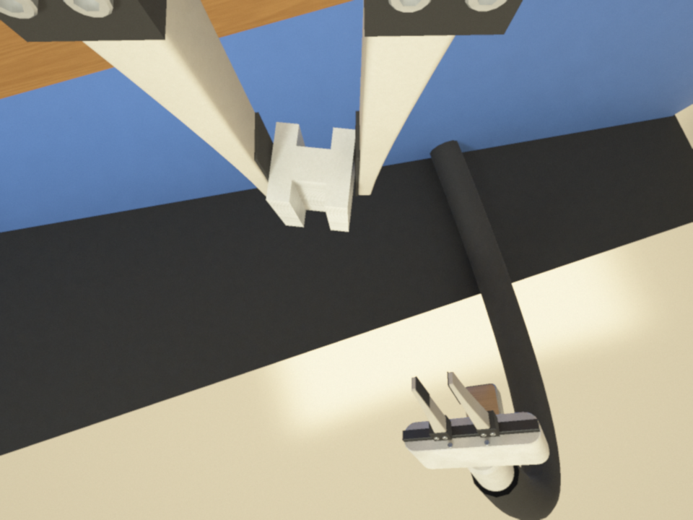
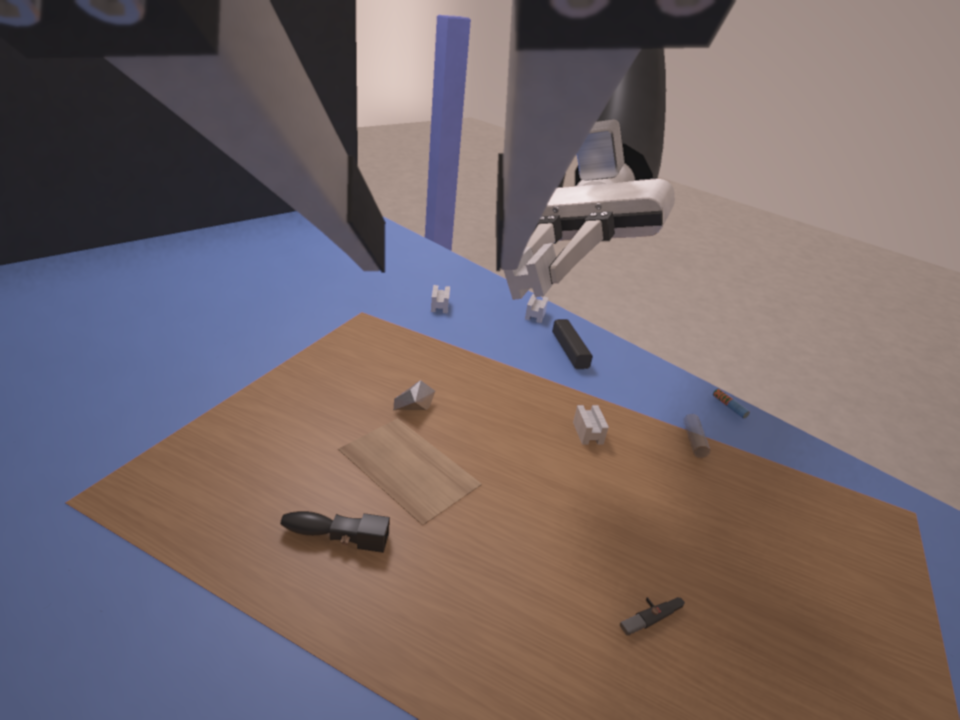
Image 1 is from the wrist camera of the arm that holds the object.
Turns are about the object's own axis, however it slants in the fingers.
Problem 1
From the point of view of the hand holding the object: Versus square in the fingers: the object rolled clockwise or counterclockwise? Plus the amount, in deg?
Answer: clockwise, 7 deg
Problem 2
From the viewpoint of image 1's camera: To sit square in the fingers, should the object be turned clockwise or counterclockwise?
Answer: counterclockwise
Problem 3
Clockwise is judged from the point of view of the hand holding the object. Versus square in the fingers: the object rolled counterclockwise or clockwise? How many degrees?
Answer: clockwise, 7 deg
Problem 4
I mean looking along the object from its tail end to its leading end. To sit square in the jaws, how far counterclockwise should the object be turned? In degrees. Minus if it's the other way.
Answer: +7
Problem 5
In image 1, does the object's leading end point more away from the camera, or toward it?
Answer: away
